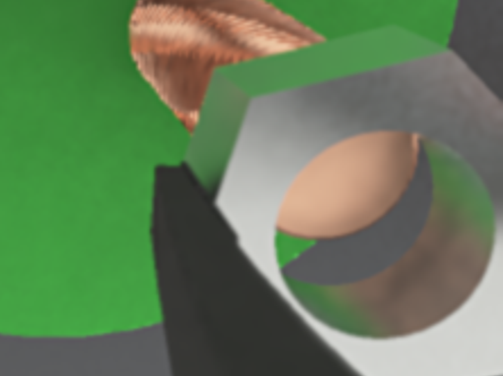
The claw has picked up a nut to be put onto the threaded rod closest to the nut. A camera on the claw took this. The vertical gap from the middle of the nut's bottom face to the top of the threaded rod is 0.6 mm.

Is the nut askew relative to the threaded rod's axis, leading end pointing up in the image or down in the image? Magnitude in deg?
Down, 1°
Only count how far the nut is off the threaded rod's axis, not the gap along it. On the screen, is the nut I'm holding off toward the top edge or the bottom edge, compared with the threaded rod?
bottom
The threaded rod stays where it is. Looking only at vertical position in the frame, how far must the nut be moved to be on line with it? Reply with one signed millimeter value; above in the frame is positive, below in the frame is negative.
+4.0 mm
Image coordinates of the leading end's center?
[333, 192]
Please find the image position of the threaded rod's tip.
[324, 154]
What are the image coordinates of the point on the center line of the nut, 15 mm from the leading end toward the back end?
[377, 230]
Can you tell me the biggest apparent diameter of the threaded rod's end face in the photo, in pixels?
179 px
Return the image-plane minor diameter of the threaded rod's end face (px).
165 px
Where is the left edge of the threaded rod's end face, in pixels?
[236, 152]
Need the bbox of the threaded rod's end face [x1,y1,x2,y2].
[236, 69, 413, 236]
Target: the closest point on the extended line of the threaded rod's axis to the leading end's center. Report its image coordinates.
[326, 155]
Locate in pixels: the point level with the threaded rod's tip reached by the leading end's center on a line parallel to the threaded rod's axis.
[332, 190]
